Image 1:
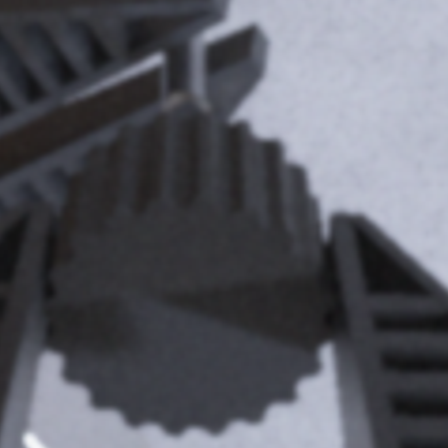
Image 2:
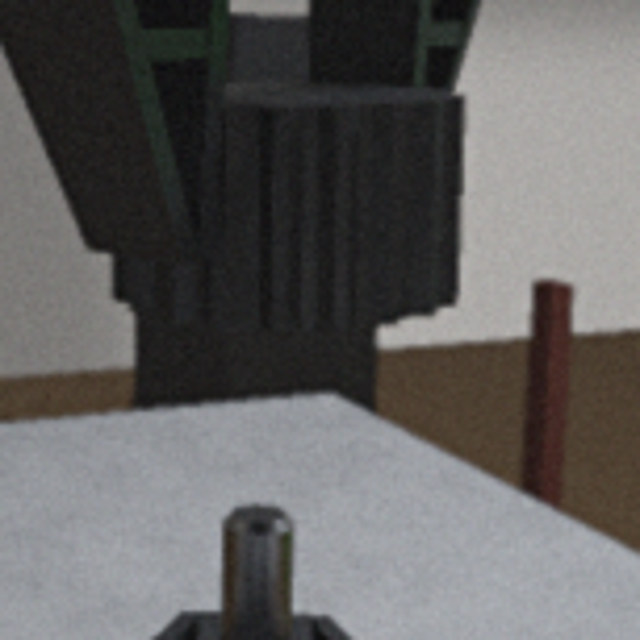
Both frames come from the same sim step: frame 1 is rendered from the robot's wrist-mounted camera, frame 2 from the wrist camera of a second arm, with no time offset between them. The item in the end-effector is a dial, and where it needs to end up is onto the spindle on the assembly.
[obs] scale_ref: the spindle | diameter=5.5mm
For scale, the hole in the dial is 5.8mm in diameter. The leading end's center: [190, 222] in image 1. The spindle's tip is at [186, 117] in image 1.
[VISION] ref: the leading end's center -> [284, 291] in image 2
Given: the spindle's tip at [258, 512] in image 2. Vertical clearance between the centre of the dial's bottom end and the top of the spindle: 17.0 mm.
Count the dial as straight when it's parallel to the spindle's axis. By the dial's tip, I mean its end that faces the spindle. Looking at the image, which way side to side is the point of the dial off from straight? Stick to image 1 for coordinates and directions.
Right
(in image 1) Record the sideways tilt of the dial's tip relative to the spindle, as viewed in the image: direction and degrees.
Right, 2°
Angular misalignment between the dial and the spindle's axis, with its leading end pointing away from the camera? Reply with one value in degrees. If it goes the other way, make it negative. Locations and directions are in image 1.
0
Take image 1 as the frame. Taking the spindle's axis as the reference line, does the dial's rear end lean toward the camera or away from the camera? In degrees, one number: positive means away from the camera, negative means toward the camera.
0
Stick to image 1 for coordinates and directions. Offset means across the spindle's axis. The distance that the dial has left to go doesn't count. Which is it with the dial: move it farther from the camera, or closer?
Move it closer to the camera, 1.6 mm.
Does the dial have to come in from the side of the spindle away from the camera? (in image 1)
Yes
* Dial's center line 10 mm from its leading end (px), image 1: [189, 290]
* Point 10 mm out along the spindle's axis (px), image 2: [262, 382]
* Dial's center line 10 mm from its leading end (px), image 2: [285, 153]
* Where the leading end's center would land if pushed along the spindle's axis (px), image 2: [277, 517]
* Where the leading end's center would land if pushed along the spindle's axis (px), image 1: [186, 130]
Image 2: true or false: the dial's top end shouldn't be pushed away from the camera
false
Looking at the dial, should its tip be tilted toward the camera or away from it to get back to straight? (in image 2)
toward
